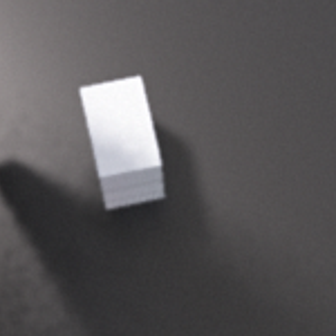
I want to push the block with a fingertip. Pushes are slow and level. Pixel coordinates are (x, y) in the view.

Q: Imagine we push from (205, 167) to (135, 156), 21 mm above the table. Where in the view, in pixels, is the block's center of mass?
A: (123, 143)

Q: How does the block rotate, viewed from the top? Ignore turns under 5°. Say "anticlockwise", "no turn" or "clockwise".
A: clockwise
